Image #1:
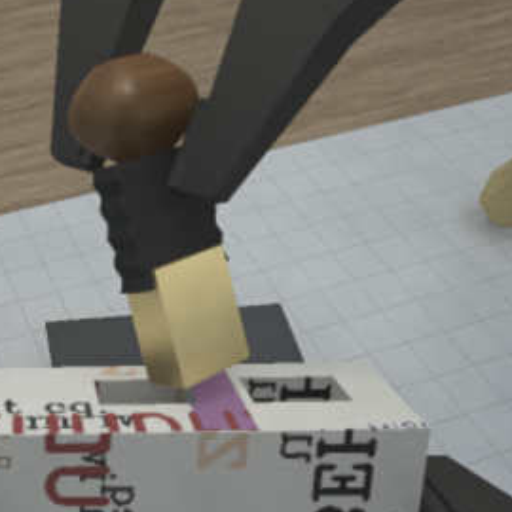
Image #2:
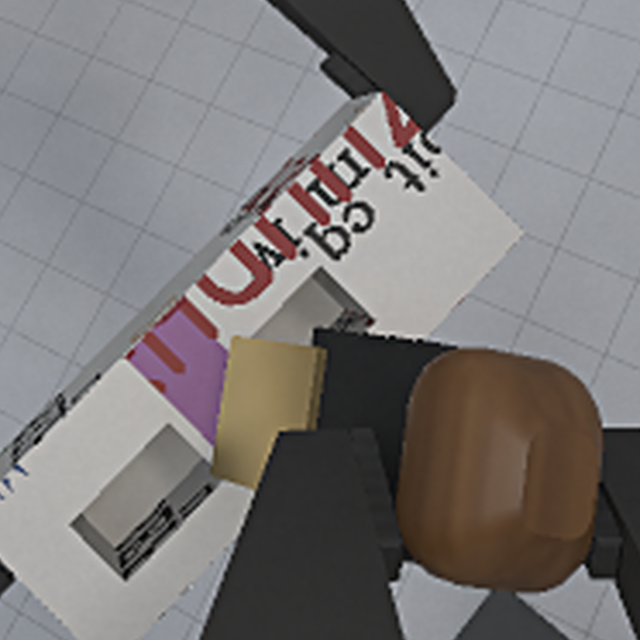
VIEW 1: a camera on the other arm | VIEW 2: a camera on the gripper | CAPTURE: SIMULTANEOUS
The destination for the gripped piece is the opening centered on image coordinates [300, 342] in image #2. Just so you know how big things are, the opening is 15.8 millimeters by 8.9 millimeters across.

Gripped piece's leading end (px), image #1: [200, 371]
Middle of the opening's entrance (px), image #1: [144, 391]
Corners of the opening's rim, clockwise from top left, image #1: [93, 380], [186, 378], [198, 403], [99, 405]
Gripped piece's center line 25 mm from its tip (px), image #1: [163, 225]
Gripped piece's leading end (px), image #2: [252, 409]
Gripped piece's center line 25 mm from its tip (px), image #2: [373, 438]
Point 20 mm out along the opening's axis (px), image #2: [338, 362]
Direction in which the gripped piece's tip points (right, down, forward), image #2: [-0.36, 0.13, 0.92]
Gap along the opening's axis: 3.2 mm
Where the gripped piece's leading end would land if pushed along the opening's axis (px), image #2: [247, 405]
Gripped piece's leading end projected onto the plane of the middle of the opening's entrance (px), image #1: [199, 388]
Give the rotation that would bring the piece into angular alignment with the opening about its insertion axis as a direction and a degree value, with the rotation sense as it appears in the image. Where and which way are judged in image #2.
clockwise 34 deg
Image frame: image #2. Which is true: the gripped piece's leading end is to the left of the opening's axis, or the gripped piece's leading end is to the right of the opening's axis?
Left
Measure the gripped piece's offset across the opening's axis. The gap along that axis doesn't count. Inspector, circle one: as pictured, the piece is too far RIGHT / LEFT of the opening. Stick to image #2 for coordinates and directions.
Left
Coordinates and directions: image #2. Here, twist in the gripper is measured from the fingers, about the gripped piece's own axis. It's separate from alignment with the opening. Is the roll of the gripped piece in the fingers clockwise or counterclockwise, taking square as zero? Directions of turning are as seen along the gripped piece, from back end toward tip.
Clockwise
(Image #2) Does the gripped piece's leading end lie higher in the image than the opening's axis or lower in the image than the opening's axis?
Lower
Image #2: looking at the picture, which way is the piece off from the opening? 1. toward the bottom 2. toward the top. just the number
1
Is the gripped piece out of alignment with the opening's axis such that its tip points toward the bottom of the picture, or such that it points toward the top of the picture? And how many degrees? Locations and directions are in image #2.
1 degree down
